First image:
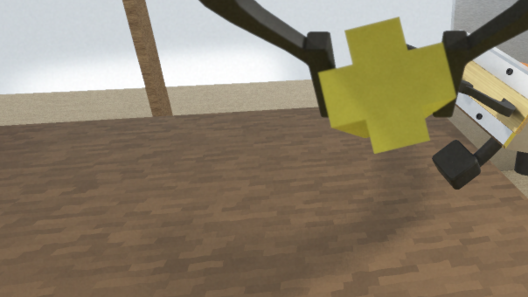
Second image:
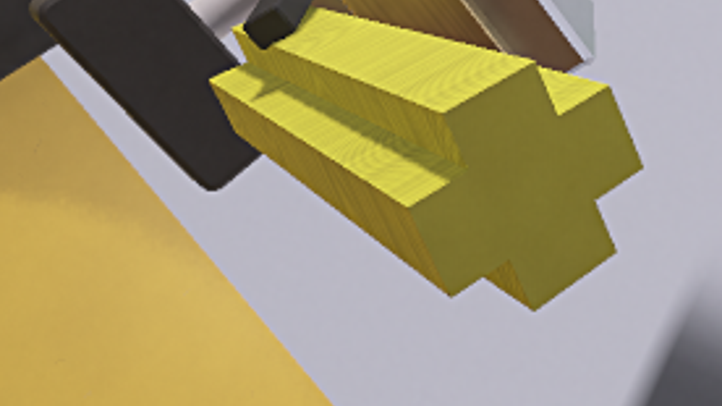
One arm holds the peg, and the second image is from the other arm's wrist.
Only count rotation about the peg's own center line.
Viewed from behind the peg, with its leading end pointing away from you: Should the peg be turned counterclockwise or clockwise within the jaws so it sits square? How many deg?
14° clockwise
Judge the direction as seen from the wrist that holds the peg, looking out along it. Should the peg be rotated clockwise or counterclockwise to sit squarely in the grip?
Clockwise
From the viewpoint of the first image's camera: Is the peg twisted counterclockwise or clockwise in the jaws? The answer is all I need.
Counterclockwise
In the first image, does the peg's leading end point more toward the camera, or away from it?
Away
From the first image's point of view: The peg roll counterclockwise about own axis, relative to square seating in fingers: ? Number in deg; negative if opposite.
14
